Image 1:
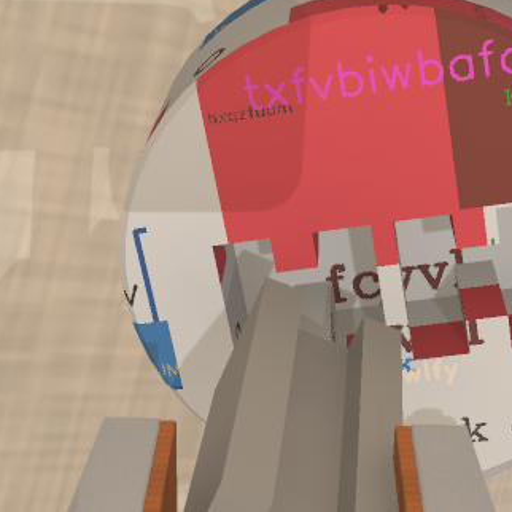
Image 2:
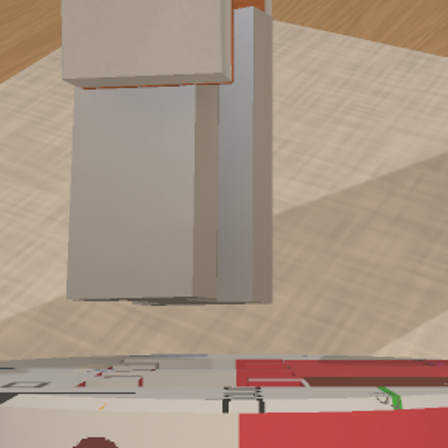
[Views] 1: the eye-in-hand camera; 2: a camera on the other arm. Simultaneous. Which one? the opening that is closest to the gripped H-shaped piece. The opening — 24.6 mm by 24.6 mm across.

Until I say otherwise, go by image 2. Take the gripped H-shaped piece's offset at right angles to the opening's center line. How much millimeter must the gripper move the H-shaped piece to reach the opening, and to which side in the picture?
4.3 mm to the right

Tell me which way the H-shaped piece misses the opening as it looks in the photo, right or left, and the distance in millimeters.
Left, 4.3 millimeters

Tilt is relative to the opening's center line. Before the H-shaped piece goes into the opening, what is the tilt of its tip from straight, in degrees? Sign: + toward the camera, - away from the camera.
+3°

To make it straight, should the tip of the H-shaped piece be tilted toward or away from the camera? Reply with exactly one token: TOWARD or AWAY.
AWAY

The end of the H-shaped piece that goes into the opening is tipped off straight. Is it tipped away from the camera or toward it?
toward
